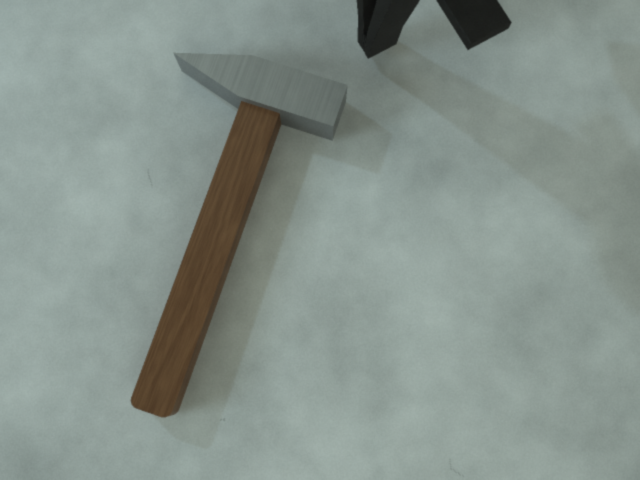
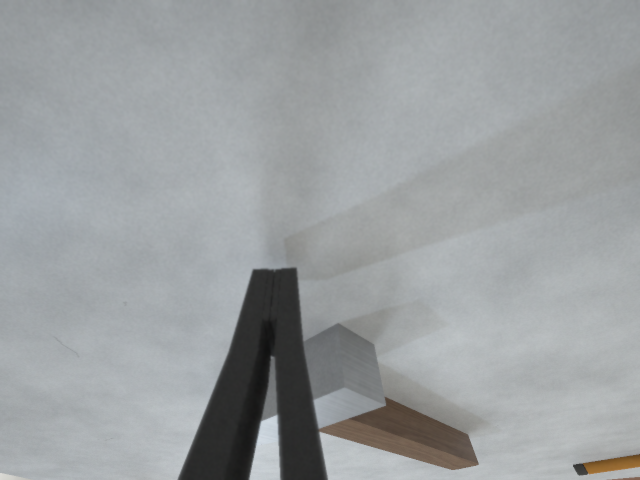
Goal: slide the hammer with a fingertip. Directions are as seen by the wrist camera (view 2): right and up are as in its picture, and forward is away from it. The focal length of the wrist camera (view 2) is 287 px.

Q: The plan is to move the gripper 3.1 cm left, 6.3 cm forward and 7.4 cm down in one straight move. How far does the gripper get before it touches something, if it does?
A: About 5.1 cm

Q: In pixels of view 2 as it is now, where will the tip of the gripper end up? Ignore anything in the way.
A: [236, 410]

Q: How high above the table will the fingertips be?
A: 0.8 cm

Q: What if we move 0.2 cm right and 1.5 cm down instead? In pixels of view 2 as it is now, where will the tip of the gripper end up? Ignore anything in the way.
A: [285, 338]

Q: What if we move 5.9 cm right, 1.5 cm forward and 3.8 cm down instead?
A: [450, 388]
